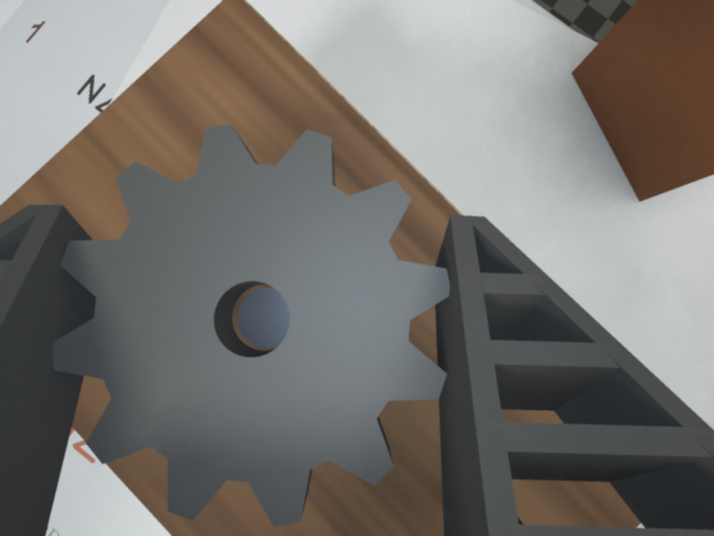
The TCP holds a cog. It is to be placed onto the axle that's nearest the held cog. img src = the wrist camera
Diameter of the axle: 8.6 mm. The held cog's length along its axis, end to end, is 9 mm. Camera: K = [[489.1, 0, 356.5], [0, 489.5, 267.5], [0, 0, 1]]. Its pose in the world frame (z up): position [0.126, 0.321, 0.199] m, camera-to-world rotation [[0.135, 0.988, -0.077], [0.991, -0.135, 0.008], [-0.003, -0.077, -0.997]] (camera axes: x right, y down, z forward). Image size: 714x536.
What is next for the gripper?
It's lined up and straight, so push it straight on.

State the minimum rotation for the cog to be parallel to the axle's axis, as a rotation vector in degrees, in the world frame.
[0, 0, 0]

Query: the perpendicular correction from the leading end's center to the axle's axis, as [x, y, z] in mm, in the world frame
[0.1, 0.0, 0.0]

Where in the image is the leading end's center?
(265, 317)

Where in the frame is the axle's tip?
(267, 317)

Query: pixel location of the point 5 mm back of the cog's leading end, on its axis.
(258, 318)

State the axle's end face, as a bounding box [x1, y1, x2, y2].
[237, 287, 297, 348]

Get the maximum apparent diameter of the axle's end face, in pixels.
61

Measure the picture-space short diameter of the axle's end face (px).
60

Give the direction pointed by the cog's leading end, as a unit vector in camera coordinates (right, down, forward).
[0.00, 0.08, 1.00]

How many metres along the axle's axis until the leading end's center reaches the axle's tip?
Hard to tell from nearly end-on: roughly 0.0000 to 0.0050 m. A look from the side would settle it.

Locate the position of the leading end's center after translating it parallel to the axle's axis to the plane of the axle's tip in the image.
(267, 316)

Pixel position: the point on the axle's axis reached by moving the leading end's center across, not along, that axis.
(265, 317)
